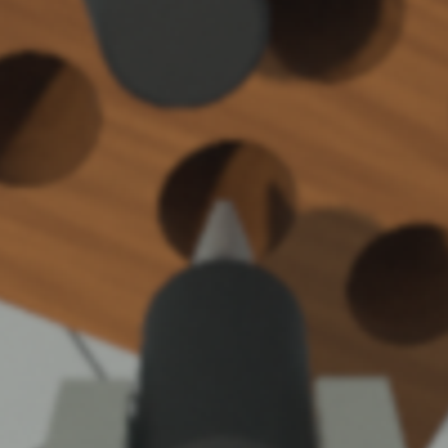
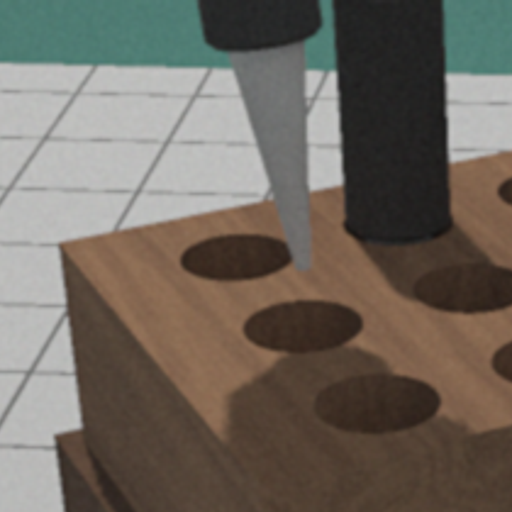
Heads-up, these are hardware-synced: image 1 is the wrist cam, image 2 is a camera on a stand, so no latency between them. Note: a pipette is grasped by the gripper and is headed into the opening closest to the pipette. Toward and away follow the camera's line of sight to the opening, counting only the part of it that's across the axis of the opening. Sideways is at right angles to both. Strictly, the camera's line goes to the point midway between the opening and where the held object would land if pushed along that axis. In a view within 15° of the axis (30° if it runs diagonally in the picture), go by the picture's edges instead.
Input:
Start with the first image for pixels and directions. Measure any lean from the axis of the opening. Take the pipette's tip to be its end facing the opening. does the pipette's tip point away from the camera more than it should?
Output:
yes

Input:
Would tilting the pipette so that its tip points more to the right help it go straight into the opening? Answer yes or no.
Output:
no

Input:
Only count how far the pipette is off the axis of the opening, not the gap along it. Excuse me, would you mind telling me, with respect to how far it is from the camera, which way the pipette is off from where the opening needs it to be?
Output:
Too near the camera
